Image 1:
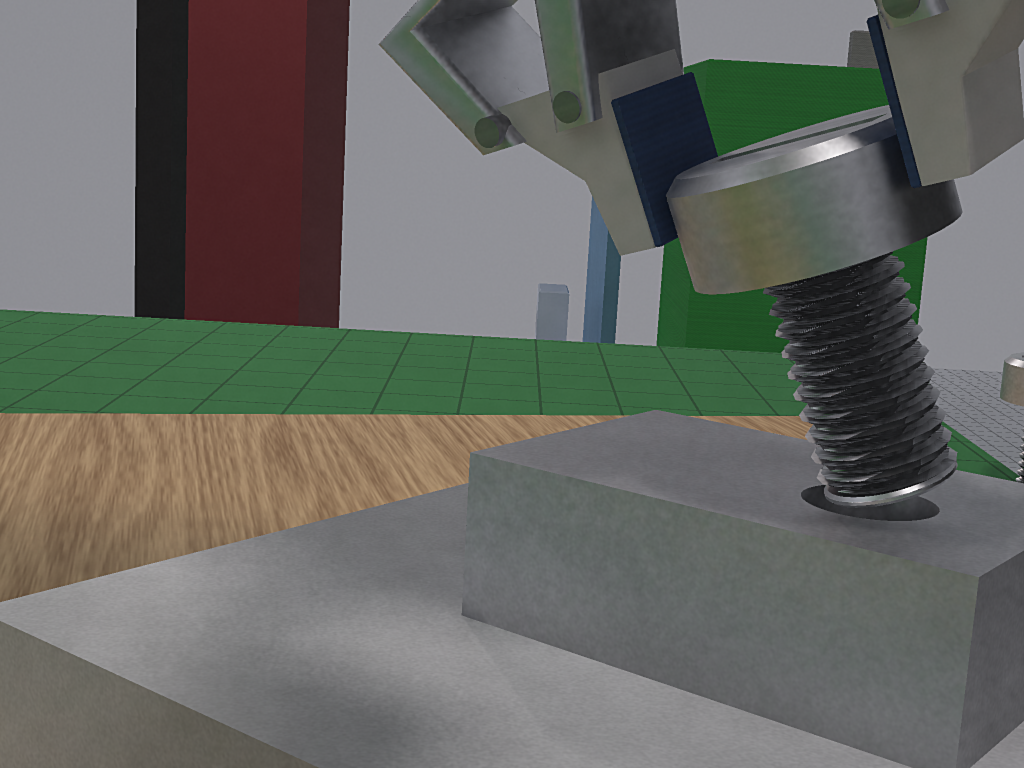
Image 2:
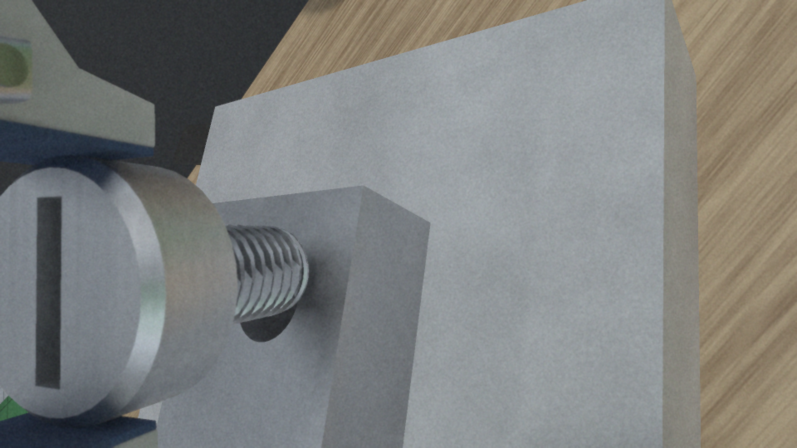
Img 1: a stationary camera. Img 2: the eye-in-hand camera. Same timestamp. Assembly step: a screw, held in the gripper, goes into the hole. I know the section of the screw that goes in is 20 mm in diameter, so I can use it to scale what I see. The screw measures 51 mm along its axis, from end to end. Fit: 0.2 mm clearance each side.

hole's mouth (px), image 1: (869, 501)
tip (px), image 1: (891, 482)
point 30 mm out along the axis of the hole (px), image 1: (890, 305)
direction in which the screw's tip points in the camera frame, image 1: [0.31, 0.93, 0.18]
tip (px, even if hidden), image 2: (272, 269)
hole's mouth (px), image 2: (267, 297)
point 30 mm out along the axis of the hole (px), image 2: (149, 268)
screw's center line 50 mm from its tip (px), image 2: (58, 290)
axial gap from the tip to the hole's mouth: 5 mm
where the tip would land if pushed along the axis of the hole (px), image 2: (289, 274)
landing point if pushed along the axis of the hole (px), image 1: (887, 516)
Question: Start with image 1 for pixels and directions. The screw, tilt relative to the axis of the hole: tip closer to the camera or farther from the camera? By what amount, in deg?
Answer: farther, 6°
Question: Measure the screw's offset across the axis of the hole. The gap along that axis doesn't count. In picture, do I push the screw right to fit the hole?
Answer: No
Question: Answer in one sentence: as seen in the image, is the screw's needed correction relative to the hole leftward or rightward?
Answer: Its needed correction is leftward.
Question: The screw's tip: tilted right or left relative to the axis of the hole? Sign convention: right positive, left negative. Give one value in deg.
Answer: 20
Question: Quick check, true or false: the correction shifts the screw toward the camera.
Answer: False
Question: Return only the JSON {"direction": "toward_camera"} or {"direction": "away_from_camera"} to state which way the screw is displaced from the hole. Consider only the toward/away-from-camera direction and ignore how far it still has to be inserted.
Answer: {"direction": "toward_camera"}
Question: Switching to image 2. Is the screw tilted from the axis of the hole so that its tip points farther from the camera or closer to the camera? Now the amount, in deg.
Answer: farther, 16°
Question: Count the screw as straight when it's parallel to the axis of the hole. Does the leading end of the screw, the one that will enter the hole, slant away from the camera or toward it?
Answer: away
